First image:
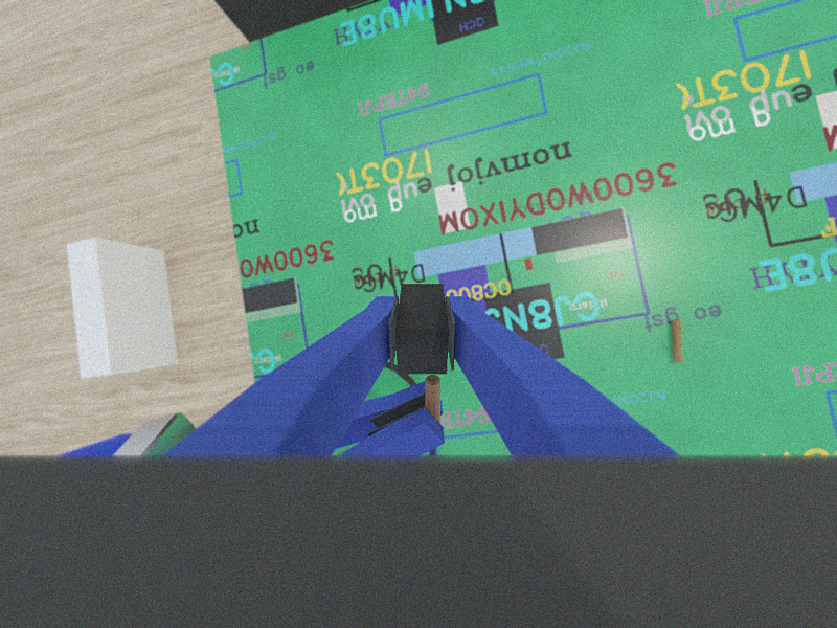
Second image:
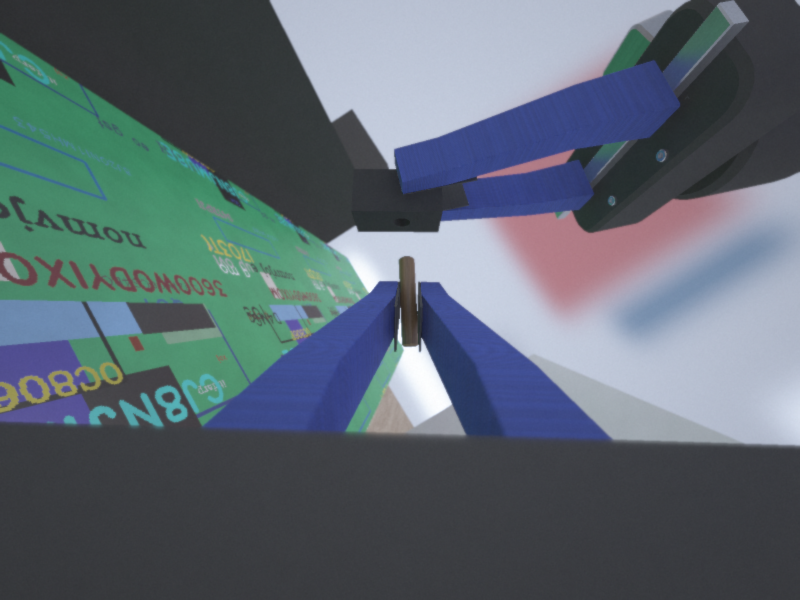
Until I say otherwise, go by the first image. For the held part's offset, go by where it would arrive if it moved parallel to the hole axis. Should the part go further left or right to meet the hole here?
left
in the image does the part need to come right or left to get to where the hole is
left
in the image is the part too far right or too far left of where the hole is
too far right
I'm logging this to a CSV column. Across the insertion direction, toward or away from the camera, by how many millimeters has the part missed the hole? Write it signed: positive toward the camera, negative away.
2.1
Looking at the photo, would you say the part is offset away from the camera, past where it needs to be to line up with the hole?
No
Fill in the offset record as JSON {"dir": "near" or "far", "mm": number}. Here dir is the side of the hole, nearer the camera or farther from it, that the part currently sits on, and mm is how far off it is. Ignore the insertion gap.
{"dir": "near", "mm": 2.1}
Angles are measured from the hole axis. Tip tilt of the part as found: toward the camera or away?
As found, the tip is tilted 2° away from the camera.
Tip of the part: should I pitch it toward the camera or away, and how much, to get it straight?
Toward, 2°
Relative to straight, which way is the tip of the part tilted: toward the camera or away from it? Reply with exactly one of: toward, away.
away
